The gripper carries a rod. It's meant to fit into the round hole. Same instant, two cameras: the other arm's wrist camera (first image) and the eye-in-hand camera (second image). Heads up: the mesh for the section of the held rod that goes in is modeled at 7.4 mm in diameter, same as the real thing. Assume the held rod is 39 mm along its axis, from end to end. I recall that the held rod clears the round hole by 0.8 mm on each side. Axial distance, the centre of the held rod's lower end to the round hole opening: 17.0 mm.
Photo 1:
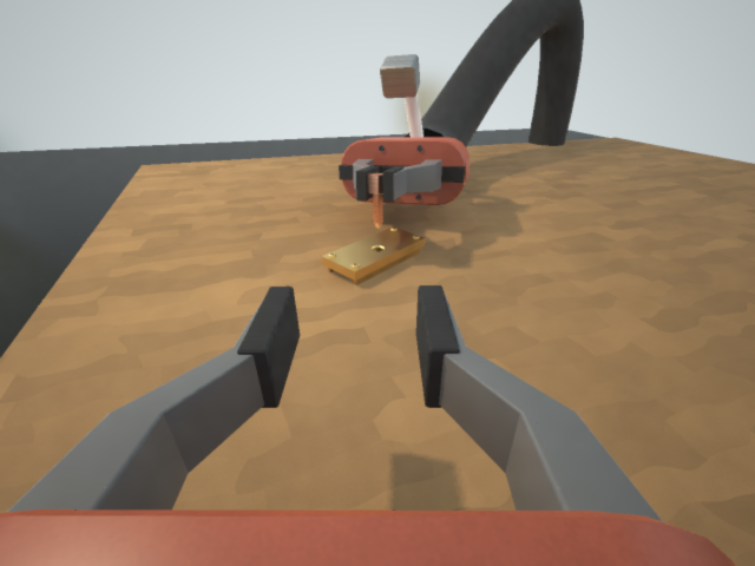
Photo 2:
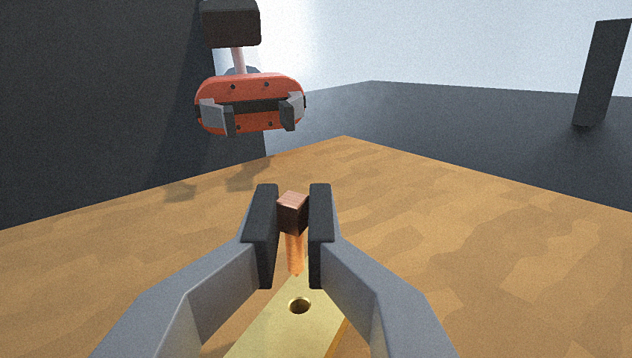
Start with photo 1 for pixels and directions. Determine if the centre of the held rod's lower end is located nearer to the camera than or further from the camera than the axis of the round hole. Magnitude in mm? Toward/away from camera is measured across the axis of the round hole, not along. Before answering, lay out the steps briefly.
Photo 1: tip at x=378, y=227, round hole at x=378, y=248
Photo 2: tip at x=296, y=275, round hole at x=299, y=305
Let g be the gap along the axis, d the offset away from photo 1's camera, and s the offset to the right in photo 1
s ≈ -0.2 mm
In photo 1 it looks 15.6 mm out along the axis: 0.91 g + 0.42 d = 15.6
In photo 2 it looks 12.0 mm out along the axis: 0.72 g - 0.69 d - 0.09 s = 12.0
Solving: g = 17.0 mm, d = 0.4 mm
Answer: Further, 0.4 mm

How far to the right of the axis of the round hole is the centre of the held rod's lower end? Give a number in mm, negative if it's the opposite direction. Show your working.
Tip at x=378, y=227, round hole at x=378, y=248
Gap along the axis ≈ 17.0 mm
Pushed straight in, it lands at x=377, y=248
Its miss has a component of 0.2 px to the left
Scale that way ≈ 1.3 px/mm
Offset = 0.2 / 1.3 = 0.2 mm
Answer: -0.2

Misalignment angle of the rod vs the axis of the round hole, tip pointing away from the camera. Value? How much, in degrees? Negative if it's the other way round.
-7

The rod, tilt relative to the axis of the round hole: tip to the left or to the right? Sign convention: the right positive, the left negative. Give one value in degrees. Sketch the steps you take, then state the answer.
Tip at x=378, y=227
30 mm back along its center line: x=377, y=186
If it were straight, that would be at x=378, y=187
The difference has a component of 1.2 px to the left
At about 1.4 px/mm, that's 1.2 / 1.4 = 0.9 mm
Its tail end leans asin(0.9 / 30) = 2° that way, so its tip points to the right
Answer: +2
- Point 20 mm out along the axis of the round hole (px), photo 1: x=378, y=224
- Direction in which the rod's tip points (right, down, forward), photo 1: [0.01, 0.92, 0.39]
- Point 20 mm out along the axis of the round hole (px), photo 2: x=295, y=268
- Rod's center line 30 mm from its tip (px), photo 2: x=293, y=217
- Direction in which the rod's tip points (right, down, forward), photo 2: [0.01, 0.87, 0.50]
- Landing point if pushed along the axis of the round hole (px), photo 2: x=300, y=305
